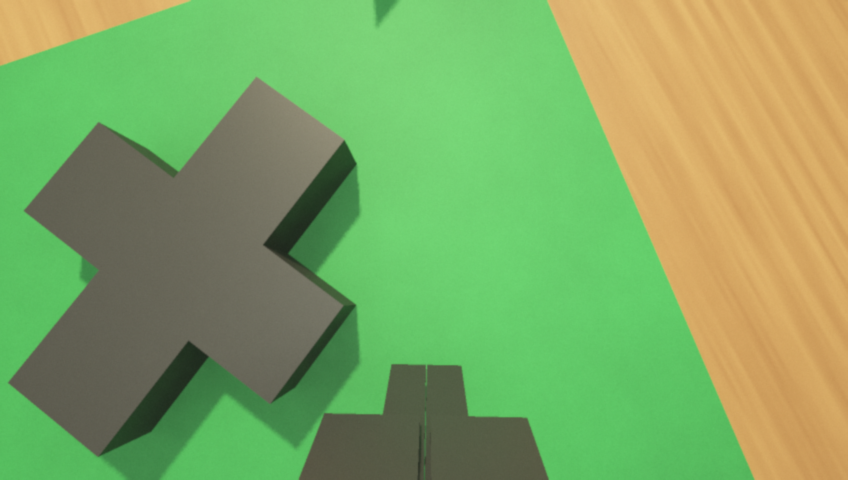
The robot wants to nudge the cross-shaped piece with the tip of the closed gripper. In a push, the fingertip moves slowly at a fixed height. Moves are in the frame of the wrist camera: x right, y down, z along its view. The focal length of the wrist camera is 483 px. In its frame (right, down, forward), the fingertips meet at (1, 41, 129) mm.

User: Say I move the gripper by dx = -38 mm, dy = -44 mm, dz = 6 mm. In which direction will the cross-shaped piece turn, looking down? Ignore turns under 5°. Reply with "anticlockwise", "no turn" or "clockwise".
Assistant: anticlockwise

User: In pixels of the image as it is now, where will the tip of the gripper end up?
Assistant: (288, 227)
